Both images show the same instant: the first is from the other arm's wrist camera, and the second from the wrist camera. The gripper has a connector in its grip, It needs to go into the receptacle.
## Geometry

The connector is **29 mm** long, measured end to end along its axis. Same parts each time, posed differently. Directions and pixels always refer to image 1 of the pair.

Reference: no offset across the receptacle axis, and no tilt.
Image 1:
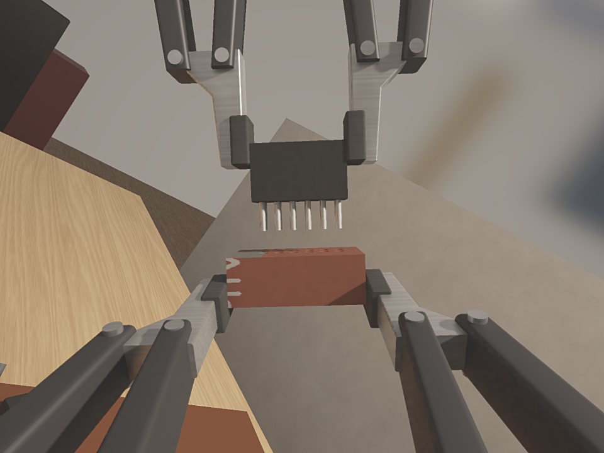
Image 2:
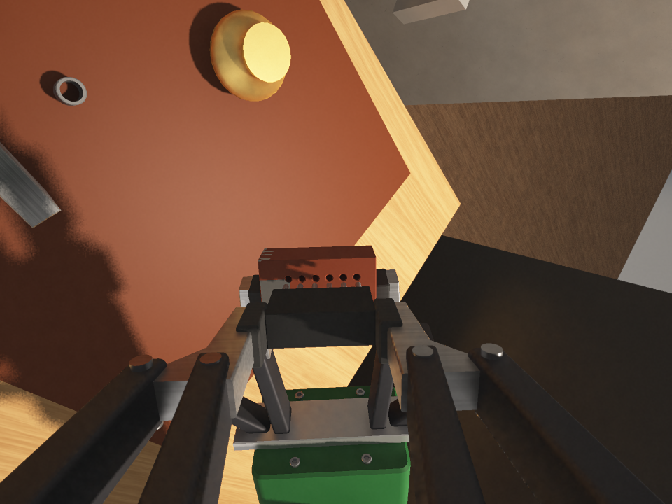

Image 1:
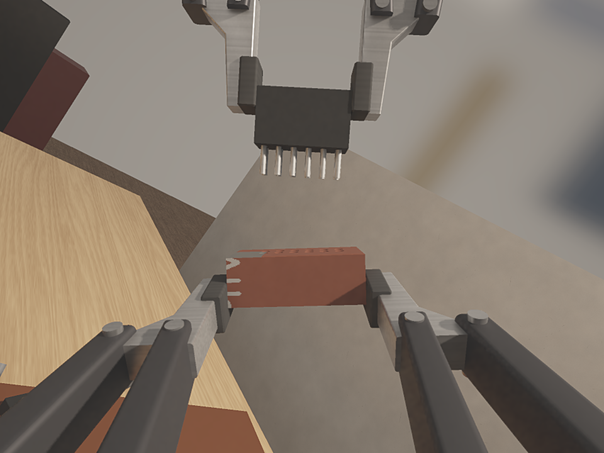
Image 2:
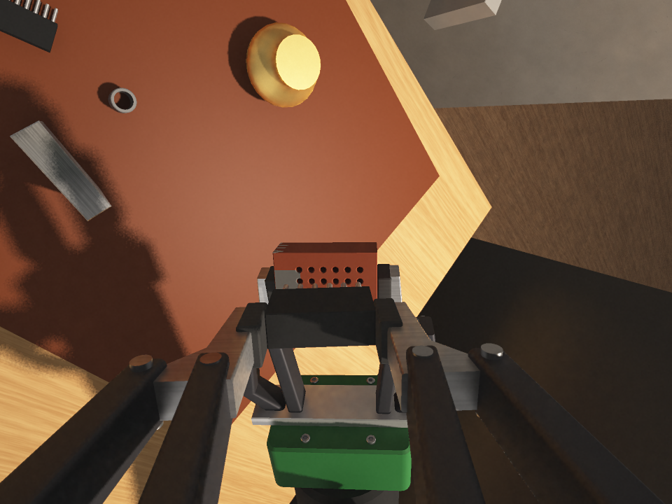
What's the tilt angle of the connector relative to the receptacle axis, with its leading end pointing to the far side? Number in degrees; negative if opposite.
+1

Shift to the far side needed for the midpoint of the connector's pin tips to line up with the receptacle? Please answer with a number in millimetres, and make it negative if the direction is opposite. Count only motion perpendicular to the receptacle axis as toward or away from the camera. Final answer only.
-3

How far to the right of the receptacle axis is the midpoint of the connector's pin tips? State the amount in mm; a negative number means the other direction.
0

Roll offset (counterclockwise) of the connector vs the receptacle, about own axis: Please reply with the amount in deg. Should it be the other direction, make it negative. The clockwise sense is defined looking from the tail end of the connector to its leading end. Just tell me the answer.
0
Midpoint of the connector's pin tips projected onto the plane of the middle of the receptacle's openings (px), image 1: (302, 250)
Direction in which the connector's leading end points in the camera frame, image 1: [-0.06, 1.00, 0.05]

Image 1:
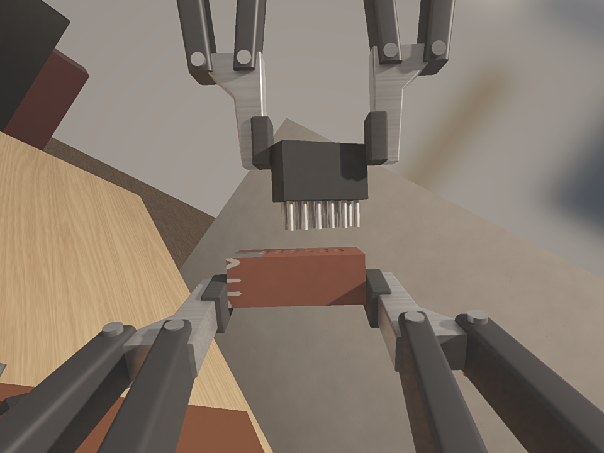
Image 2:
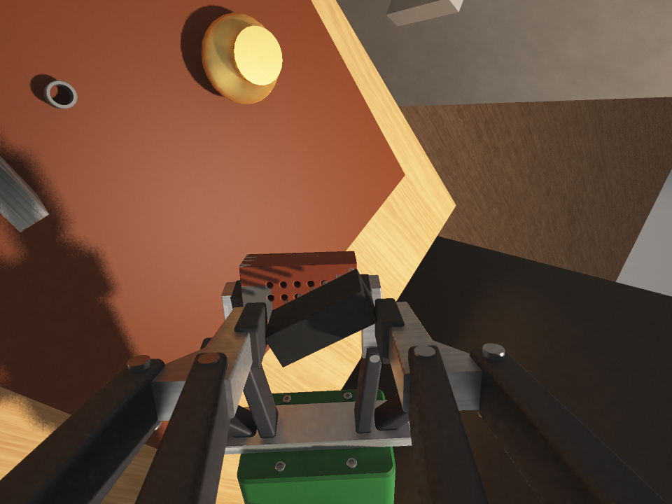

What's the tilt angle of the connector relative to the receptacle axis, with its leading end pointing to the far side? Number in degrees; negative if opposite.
0

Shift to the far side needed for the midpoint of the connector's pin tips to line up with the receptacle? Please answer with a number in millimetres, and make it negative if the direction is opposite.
-2

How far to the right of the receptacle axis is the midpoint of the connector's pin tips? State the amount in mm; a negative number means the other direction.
+7

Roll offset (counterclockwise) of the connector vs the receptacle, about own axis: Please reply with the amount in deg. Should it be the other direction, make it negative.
+26
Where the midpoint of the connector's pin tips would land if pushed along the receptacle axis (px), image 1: (322, 249)
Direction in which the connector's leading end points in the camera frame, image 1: [0.03, 1.00, 0.04]

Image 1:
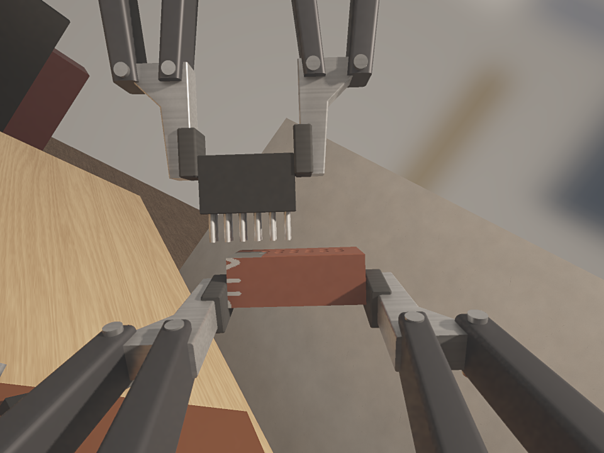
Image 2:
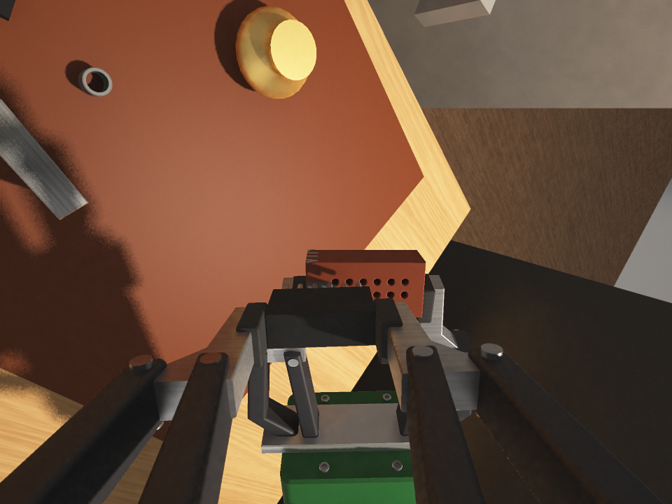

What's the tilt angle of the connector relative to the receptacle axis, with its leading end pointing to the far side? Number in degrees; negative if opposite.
0

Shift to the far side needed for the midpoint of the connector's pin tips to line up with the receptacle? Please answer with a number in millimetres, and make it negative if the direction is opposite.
-2

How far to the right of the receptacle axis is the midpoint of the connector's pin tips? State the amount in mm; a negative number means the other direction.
-17

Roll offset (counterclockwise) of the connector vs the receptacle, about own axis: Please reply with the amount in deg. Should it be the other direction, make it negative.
+2
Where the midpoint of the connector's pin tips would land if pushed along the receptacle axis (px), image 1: (251, 252)
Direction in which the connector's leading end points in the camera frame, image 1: [0.03, 1.00, 0.04]

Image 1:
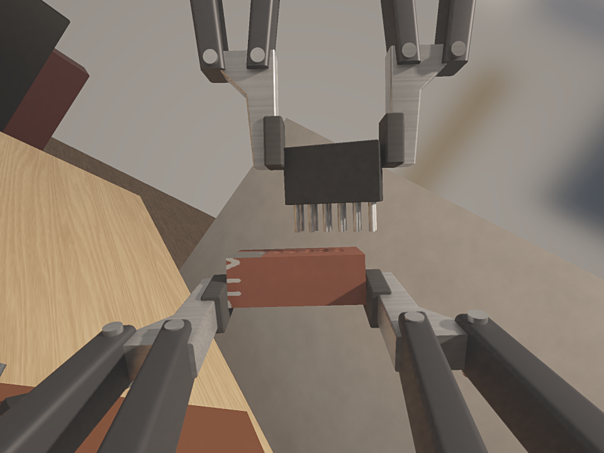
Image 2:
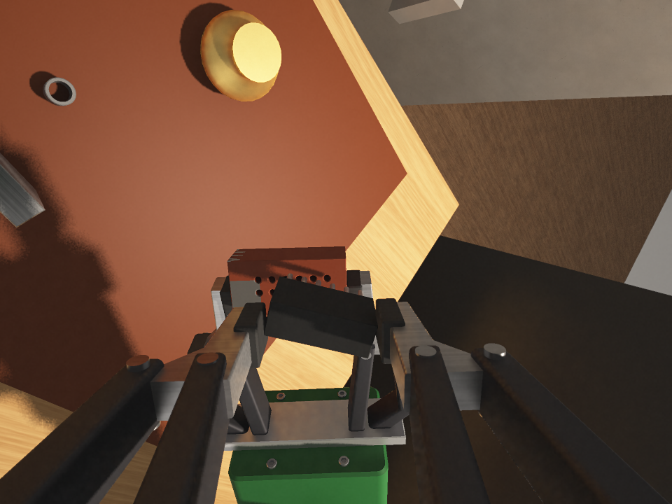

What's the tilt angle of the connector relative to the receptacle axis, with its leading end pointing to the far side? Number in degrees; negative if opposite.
+2

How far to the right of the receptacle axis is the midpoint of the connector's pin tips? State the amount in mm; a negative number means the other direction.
+12

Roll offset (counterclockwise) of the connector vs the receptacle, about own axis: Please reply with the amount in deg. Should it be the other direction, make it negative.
-16
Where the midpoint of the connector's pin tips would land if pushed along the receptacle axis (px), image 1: (335, 250)
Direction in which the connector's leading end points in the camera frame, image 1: [0.04, 1.00, 0.07]

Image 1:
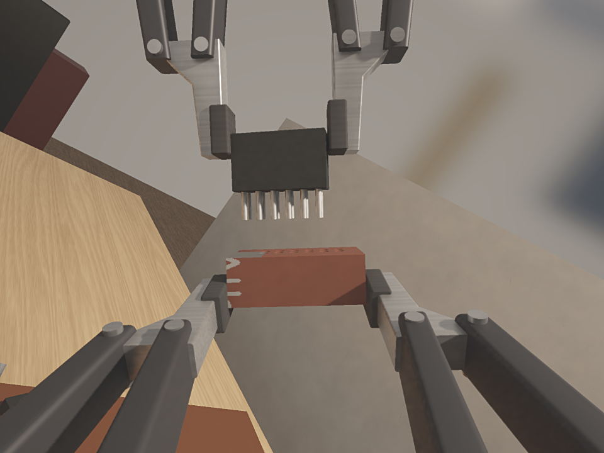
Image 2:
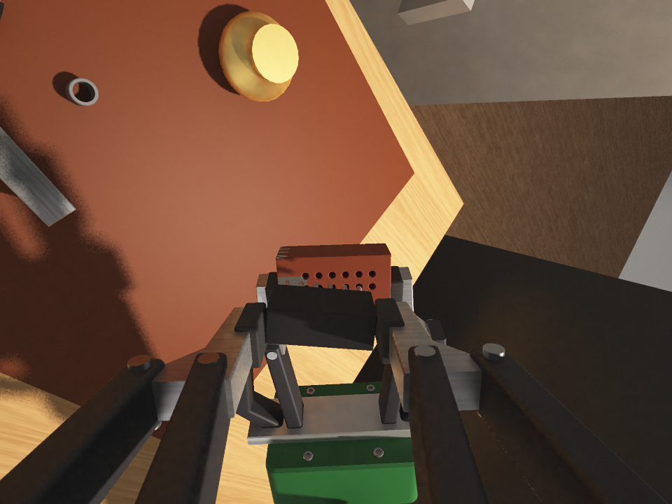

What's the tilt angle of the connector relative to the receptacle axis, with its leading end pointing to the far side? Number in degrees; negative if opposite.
0

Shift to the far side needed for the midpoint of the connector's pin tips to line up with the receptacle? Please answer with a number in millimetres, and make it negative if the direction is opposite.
-1

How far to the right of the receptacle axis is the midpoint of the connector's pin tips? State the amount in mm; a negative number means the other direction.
-6

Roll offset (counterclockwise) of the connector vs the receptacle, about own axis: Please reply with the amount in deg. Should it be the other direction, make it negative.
-7
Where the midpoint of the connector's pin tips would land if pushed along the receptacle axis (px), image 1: (284, 251)
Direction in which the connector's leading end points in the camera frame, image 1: [0.03, 1.00, 0.04]
